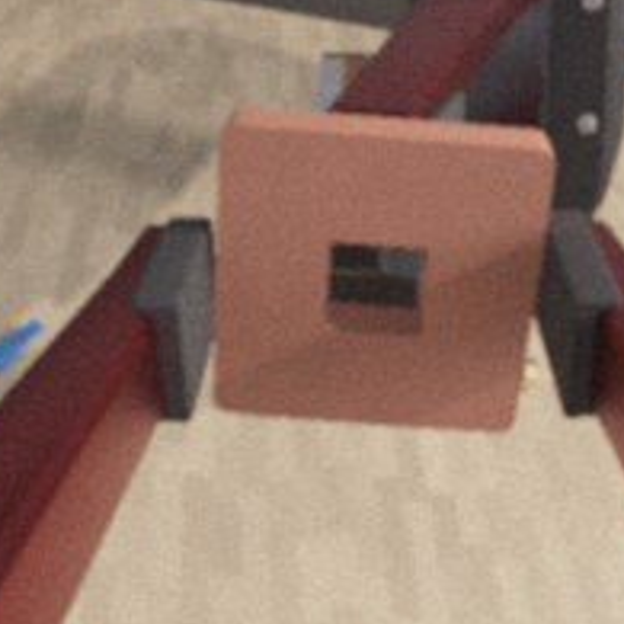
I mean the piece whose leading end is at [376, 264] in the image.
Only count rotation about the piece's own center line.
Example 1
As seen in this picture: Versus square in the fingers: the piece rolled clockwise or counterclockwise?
clockwise
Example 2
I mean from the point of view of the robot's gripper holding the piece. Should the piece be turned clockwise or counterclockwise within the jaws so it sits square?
counterclockwise
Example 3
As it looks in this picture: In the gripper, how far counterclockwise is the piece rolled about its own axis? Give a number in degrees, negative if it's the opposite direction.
-5
